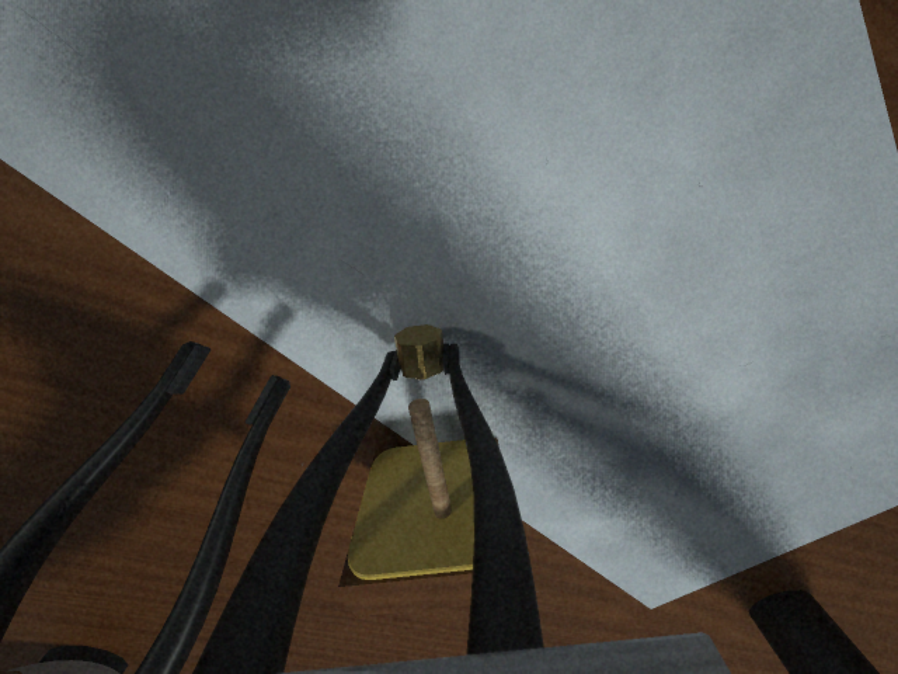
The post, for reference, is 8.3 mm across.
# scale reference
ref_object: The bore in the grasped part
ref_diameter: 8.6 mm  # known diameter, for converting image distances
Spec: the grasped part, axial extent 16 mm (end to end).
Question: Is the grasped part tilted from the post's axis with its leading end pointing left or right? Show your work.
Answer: Leading end at (422, 367)
10 mm back along its center line: (420, 347)
If it were straight, that would be at (418, 348)
The difference has a component of 1.3 px right
At about 2.3 px/mm, that's 1.3 / 2.3 = 0.6 mm
Its tail end leans asin(0.6 / 10) = 3° that way, so its leading end points left
Final answer: left

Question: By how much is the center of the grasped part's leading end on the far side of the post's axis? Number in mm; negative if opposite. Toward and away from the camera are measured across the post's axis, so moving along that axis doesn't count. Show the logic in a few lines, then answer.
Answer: Leading end at (422, 367), post at (418, 405)
Gap along the axis ≈ 0.7 mm
Pushed straight on, it lands at (423, 368)
Its miss has a component of 34.5 px away from the camera
Scale that way ≈ 1.35 px/mm
Offset = 34.5 / 1.35 = 25.6 mm
Final answer: 25.6
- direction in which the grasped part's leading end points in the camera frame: [0.06, 0.89, 0.45]
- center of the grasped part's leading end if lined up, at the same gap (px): (418, 403)
